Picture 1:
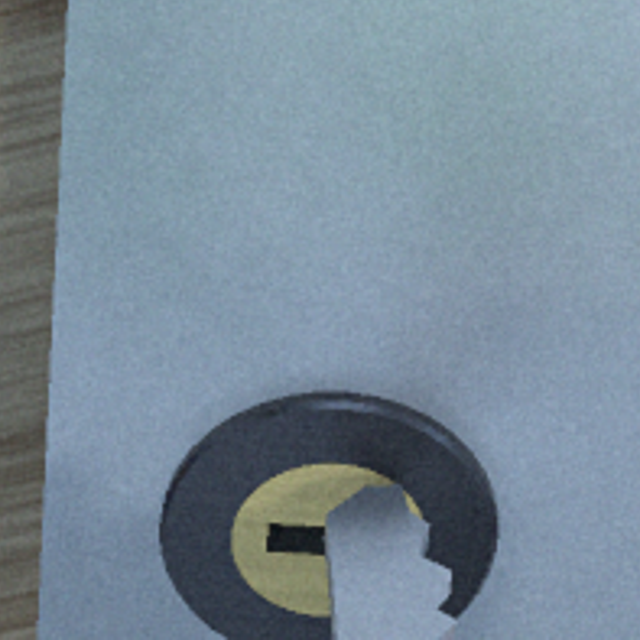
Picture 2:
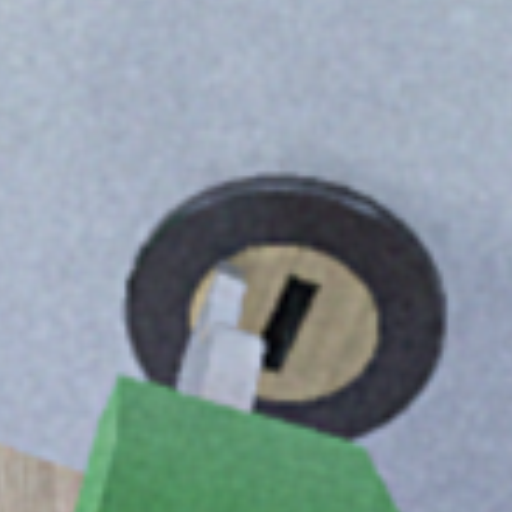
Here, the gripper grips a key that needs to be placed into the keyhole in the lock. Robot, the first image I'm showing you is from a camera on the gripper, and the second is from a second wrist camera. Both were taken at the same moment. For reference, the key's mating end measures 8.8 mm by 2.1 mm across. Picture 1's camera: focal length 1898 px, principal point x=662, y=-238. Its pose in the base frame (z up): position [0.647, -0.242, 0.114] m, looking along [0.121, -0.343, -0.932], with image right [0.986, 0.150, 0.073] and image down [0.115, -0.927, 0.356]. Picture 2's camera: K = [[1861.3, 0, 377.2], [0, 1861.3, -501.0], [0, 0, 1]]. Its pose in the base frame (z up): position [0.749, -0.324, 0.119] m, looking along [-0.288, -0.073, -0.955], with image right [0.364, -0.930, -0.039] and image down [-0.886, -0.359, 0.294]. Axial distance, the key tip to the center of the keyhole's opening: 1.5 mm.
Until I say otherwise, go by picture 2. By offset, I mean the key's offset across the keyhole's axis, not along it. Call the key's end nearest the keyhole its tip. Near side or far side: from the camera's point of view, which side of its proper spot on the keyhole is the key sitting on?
Near side
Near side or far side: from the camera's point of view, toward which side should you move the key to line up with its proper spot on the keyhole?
Far side
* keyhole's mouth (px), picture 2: x=284, y=324
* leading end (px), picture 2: x=227, y=279
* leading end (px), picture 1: x=381, y=497
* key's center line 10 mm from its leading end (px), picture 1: x=394, y=590
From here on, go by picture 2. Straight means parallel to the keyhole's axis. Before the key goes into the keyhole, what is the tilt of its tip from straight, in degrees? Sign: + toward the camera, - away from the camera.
-9°
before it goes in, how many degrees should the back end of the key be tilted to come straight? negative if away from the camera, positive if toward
-9°
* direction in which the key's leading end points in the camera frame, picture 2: [0.06, -0.13, 0.99]
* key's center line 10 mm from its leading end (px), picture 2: x=207, y=355
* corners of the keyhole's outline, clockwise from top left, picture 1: x=268, y=522, x=393, y=530, x=389, y=559, x=265, y=551
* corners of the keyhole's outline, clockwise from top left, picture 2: x=288, y=272, x=321, y=284, x=279, y=374, x=247, y=363
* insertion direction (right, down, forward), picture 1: [-0.07, -0.36, 0.93]
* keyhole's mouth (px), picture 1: x=329, y=541
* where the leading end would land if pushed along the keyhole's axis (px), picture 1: x=383, y=482
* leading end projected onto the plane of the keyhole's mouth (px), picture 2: x=229, y=265
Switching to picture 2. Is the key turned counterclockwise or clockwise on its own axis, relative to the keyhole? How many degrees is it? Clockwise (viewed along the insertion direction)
0°
